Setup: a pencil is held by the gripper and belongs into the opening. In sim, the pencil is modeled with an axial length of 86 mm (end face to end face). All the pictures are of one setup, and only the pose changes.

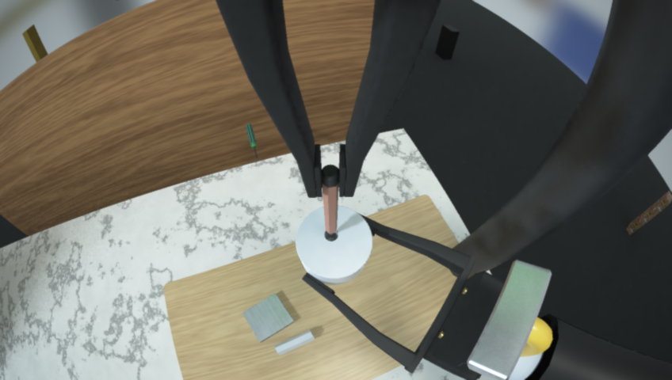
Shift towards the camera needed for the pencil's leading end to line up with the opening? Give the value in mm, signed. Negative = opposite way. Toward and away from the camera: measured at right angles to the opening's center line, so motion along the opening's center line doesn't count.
0.0
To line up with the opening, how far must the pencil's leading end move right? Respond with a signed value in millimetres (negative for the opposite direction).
0.0
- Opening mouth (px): (331, 234)
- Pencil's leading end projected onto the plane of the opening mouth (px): (331, 234)
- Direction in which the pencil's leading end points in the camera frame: [-0.01, 0.45, 0.89]

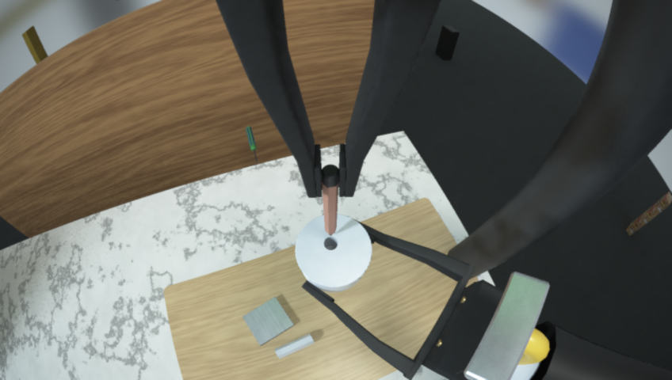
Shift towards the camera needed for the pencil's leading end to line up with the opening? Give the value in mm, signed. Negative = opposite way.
5.2
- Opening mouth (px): (330, 243)
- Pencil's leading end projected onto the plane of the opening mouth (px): (330, 236)
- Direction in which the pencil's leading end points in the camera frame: [-0.02, 0.46, 0.89]

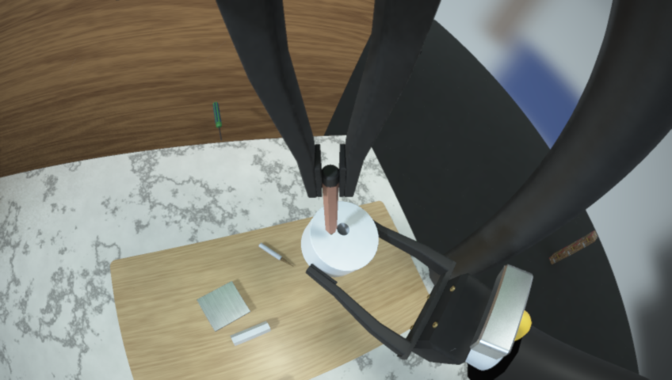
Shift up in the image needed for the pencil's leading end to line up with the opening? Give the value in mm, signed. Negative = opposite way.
7.0
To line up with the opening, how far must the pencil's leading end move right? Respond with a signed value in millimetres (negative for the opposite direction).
10.9
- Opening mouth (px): (343, 229)
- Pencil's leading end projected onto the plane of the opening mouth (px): (329, 236)
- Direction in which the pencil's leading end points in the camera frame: [-0.01, 0.45, 0.89]

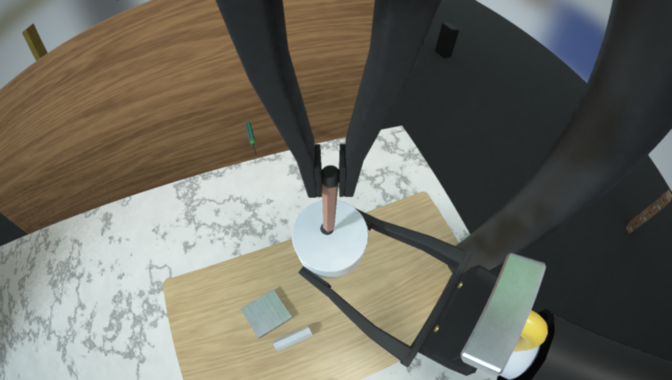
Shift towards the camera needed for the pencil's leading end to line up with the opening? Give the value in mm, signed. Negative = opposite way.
-2.8
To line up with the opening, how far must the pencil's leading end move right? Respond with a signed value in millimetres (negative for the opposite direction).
-1.0
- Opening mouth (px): (327, 228)
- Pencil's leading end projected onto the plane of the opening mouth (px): (328, 232)
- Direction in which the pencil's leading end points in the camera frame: [-0.03, 0.43, 0.90]

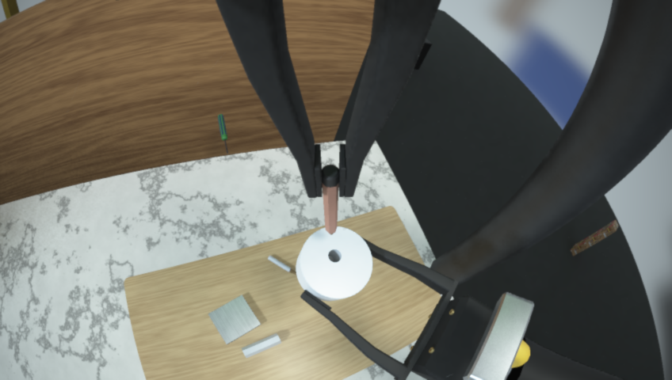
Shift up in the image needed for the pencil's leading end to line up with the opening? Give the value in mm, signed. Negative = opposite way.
-13.2
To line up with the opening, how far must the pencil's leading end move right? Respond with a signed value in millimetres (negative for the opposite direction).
4.8
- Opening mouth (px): (334, 255)
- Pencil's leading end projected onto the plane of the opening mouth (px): (328, 238)
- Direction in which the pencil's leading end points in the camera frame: [-0.01, 0.45, 0.89]
